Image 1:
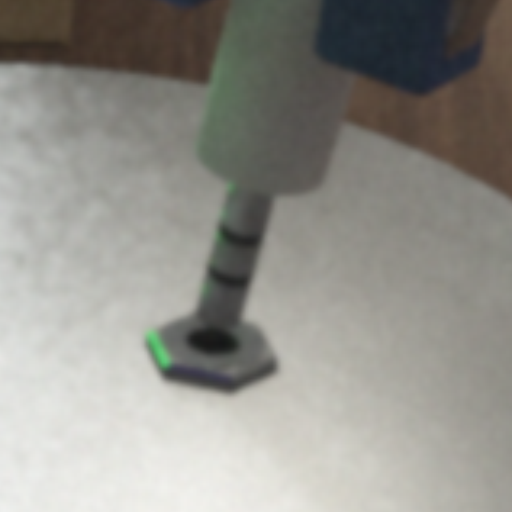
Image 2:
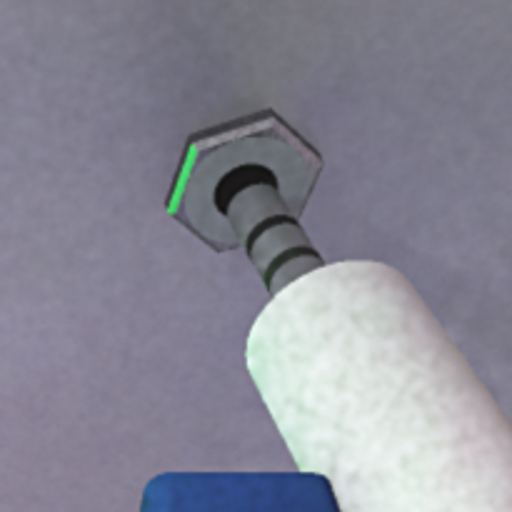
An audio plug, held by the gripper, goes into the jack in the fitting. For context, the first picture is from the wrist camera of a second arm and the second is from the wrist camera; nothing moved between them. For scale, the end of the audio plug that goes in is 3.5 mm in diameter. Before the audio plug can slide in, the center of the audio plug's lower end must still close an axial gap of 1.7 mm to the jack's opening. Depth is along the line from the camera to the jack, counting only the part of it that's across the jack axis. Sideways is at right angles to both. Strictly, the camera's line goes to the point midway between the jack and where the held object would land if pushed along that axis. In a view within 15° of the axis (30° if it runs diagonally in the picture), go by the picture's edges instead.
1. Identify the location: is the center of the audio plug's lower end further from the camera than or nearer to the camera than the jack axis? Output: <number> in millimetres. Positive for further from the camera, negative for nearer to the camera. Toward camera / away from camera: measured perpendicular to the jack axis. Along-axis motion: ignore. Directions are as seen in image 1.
0.1
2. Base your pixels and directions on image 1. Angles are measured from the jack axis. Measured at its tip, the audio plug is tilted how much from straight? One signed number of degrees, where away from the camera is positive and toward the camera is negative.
+2.0°
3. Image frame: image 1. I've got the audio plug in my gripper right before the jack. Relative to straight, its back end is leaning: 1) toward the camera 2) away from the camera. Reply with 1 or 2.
1
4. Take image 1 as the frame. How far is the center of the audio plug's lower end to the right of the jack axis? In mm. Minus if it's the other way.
0.1
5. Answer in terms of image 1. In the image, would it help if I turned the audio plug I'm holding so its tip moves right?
Yes
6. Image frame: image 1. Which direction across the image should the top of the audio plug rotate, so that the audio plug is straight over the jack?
Left
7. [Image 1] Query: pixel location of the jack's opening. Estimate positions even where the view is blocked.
(212, 342)
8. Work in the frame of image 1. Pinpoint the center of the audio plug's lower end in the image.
(216, 321)
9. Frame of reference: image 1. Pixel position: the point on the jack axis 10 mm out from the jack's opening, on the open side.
(227, 223)
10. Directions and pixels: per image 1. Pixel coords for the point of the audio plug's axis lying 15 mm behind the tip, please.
(264, 147)
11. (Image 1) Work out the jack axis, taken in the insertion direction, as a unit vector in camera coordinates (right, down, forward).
[-0.08, 0.82, 0.57]
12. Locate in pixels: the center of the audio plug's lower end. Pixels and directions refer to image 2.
(251, 204)
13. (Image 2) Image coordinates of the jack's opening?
(245, 191)
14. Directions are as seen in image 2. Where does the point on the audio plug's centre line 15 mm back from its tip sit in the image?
(337, 345)
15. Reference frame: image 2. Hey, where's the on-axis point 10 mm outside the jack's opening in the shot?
(277, 283)
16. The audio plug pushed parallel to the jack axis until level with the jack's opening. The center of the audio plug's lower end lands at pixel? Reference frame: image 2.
(246, 189)
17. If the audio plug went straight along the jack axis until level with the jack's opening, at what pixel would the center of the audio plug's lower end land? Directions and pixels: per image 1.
(214, 341)
